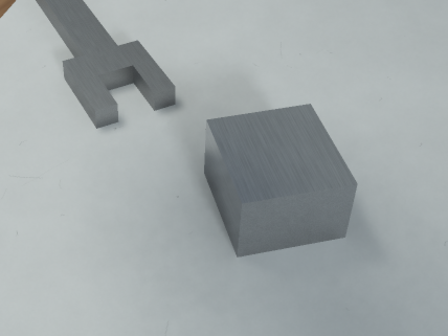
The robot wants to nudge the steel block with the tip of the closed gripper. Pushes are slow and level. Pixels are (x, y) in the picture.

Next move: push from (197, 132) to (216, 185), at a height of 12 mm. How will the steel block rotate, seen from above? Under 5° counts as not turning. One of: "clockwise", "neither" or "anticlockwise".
anticlockwise
